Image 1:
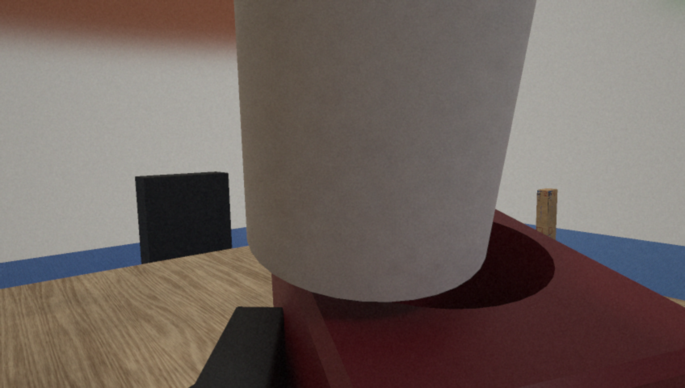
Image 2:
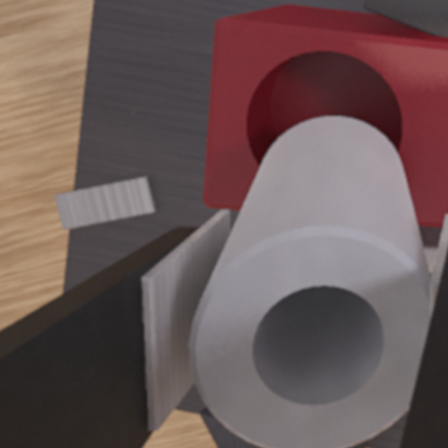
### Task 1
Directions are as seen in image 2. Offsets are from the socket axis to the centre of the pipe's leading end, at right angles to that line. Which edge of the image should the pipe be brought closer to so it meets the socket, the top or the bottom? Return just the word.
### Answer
top

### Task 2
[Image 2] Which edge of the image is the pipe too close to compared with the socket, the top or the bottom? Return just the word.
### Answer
bottom

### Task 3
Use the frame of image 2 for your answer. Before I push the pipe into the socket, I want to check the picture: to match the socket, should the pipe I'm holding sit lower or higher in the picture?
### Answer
higher

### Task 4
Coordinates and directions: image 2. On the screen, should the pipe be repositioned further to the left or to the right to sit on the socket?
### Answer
It should be repositioned further to the left.

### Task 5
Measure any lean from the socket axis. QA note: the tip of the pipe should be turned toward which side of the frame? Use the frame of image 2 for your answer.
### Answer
Right

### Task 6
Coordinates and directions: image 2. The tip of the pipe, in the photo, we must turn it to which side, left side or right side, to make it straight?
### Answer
right

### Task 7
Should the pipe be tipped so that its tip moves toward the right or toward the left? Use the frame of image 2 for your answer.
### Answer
Its tip should move toward the right.
